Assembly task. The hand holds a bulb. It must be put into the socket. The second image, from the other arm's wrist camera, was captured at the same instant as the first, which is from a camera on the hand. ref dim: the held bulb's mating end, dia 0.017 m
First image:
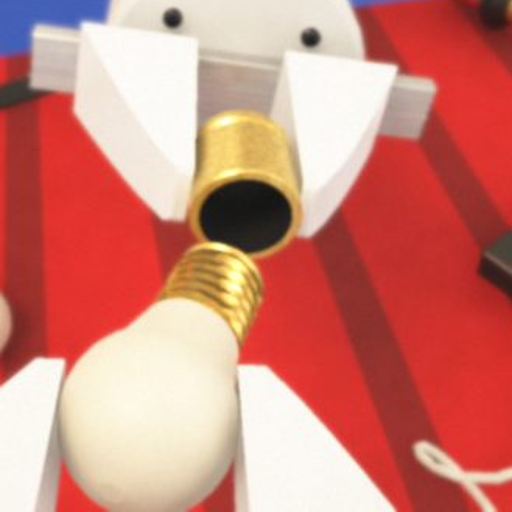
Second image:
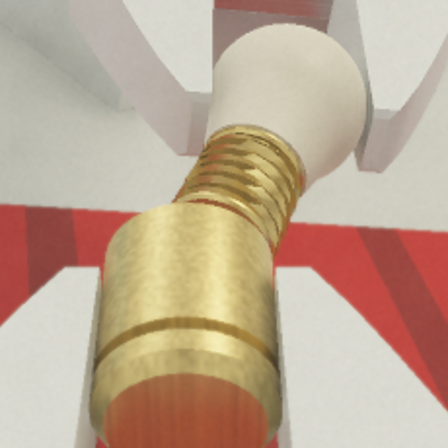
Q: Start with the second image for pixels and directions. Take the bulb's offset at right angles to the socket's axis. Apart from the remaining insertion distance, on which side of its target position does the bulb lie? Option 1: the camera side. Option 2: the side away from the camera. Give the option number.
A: 2

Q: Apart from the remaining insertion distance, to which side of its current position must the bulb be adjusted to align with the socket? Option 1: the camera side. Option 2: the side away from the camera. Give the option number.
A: 1

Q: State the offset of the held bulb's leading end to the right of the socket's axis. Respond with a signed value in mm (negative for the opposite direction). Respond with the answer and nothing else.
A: 3.8

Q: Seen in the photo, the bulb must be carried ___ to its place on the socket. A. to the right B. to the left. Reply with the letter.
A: B

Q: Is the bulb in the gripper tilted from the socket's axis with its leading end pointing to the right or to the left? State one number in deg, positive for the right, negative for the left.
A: -20

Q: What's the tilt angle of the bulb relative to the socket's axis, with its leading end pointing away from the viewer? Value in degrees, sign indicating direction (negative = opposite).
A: -2

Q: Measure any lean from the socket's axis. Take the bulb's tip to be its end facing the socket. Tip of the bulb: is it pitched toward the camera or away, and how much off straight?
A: Toward, 2°

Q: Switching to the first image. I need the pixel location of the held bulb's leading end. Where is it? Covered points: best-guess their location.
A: (221, 278)

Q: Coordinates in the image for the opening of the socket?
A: (245, 217)

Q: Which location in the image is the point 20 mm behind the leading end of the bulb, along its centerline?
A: (183, 352)

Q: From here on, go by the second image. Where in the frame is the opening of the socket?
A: (188, 262)

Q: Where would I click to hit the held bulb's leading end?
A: (217, 242)

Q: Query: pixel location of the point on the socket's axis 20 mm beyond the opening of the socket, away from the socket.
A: (190, 159)

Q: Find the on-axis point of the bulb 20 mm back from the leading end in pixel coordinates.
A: (259, 156)

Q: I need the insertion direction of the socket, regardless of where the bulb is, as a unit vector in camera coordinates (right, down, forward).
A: [0.00, 0.52, -0.85]

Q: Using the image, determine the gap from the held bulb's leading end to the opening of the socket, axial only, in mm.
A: 10.2

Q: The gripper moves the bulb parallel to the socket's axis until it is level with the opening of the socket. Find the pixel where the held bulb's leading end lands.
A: (217, 298)

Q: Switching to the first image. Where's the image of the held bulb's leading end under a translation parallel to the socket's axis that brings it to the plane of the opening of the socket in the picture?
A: (219, 242)

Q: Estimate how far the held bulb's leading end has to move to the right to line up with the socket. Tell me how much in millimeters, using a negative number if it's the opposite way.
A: 5.3

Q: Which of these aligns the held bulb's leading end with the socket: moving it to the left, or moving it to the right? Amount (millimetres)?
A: 5.3 mm right

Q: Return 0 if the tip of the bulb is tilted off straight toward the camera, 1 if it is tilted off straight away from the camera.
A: 1

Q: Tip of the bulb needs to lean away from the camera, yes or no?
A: No
